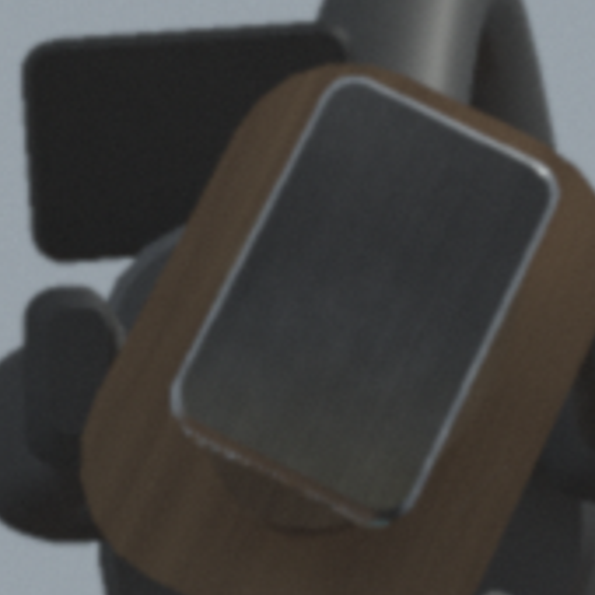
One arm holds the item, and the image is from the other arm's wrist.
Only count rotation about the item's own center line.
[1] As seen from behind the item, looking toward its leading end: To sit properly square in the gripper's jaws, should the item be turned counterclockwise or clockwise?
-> Clockwise
